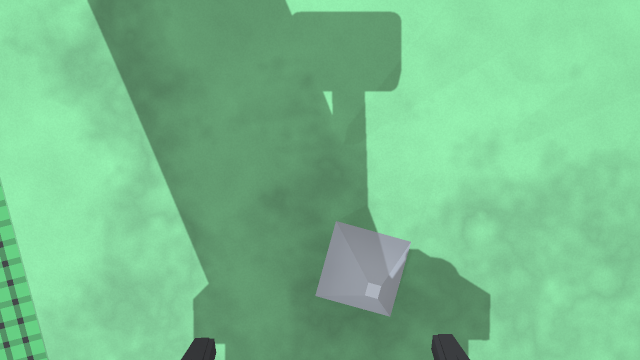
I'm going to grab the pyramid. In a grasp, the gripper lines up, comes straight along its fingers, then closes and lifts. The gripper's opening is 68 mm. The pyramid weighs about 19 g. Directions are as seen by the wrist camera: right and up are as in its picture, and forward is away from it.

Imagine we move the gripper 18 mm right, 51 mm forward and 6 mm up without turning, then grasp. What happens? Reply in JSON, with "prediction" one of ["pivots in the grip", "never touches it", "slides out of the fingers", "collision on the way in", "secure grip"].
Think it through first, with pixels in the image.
Open fingertips: (284, 287) and (444, 285)
Their height above the table: 21 mm
Way in: clear.
The fingers overlap it by 14 mm from their tips.
Width at the pads: 22 mm
Once gripped, the pads press on it about 25° from head-on.
Weight: about 19 g
Center of mass: (365, 274)
The pads can hold that.
Answer: {"prediction": "secure grip"}
